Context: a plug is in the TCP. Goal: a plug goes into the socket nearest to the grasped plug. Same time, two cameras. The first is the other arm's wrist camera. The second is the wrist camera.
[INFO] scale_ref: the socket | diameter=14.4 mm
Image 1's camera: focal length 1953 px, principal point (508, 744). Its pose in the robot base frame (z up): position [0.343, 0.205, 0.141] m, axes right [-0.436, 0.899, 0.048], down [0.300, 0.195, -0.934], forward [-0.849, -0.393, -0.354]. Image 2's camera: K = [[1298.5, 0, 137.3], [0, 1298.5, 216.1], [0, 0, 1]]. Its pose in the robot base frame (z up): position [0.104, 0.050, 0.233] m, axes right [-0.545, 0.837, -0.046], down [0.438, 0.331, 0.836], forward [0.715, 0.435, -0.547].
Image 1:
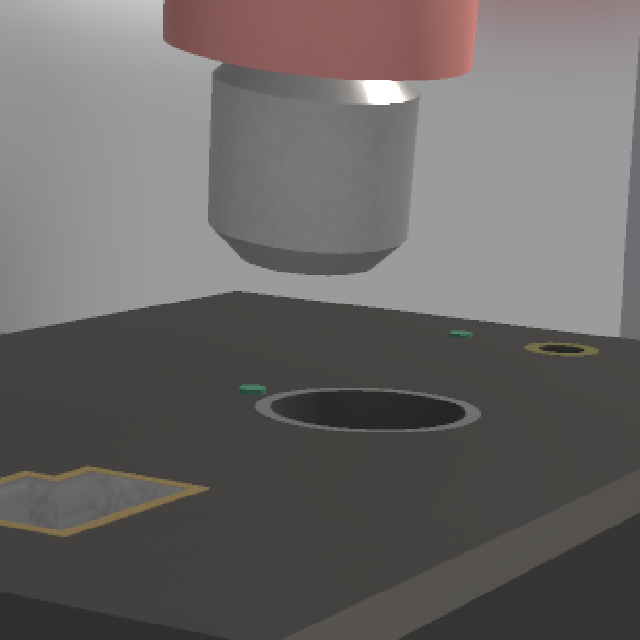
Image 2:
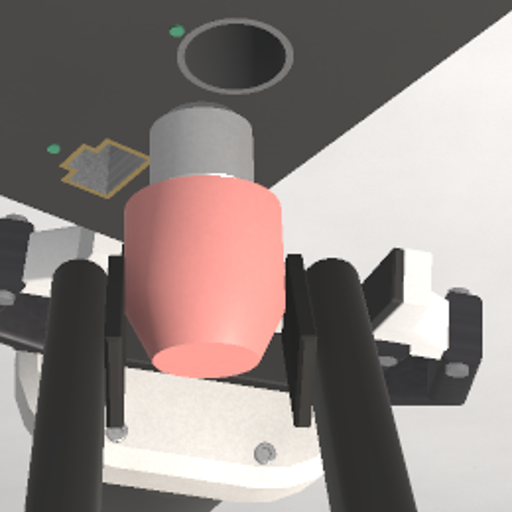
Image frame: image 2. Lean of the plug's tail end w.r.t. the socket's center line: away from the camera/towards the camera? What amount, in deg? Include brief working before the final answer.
Tip at (200, 120)
30 mm back along its center line: (205, 323)
If it were straight, that would be at (196, 310)
The difference has a component of 15.0 px away from the camera
At about 3.83 px/mm, that's 15.0 / 3.83 = 3.9 mm
Its tail end leans asin(3.9 / 30) = 7° that way, so its tip points towards the camera
=> away, 7 degrees
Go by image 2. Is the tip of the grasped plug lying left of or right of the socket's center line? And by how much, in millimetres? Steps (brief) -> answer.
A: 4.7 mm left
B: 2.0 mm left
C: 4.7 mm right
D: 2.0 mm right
Tip at (200, 120), socket at (235, 57)
Gap along the axis ≈ 10.9 mm
Pushed straight in, it lands at (202, 59)
Its miss has a component of 33.0 px left
Scale that way ≈ 7.05 px/mm
Offset = 33.0 / 7.05 = 4.7 mm
=> A
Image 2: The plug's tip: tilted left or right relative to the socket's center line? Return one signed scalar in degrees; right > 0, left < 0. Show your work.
Tip at (200, 120)
30 mm back along its center line: (205, 323)
If it were straight, that would be at (196, 310)
The difference has a component of 9.0 px right
At about 7.92 px/mm, that's 9.0 / 7.92 = 1.1 mm
Its tail end leans asin(1.1 / 30) = 2° that way, so its tip points left
=> -2
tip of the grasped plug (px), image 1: (306, 256)
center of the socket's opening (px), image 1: (368, 409)
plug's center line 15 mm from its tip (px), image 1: (319, 34)
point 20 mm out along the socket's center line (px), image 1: (374, 124)
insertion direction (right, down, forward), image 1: [-0.05, 0.93, 0.35]
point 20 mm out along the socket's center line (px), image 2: (234, 172)
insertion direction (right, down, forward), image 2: [0.05, -0.84, 0.55]
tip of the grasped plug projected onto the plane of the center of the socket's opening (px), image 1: (304, 409)
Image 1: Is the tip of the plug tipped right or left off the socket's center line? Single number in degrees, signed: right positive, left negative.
-3
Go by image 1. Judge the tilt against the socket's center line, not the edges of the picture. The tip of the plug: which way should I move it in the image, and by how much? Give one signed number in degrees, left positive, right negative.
-3°
